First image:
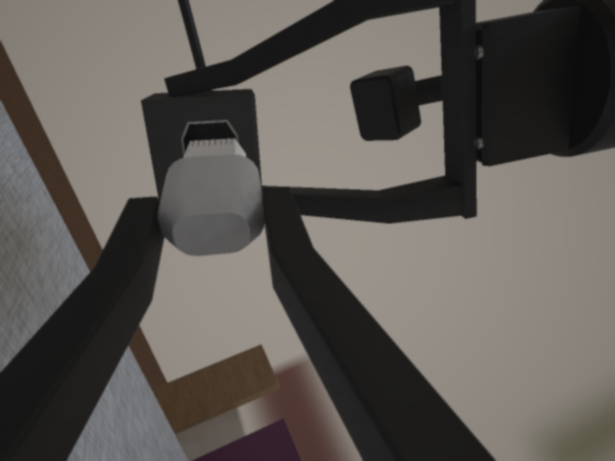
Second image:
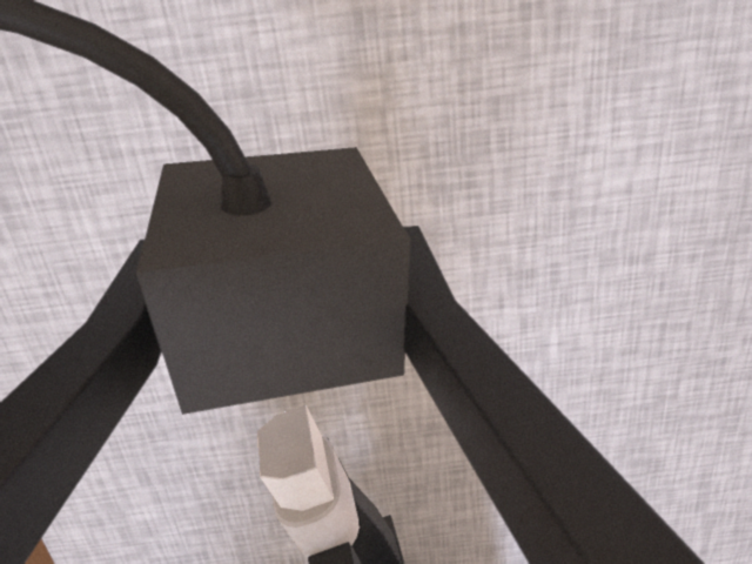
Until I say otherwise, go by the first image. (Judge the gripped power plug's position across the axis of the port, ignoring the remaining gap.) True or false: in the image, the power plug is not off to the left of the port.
True
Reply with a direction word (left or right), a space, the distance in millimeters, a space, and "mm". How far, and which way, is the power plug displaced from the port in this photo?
right 2.8 mm
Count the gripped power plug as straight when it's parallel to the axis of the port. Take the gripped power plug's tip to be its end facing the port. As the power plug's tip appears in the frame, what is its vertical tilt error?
Tip tilted up
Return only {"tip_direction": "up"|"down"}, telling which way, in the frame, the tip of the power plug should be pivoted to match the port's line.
{"tip_direction": "down"}
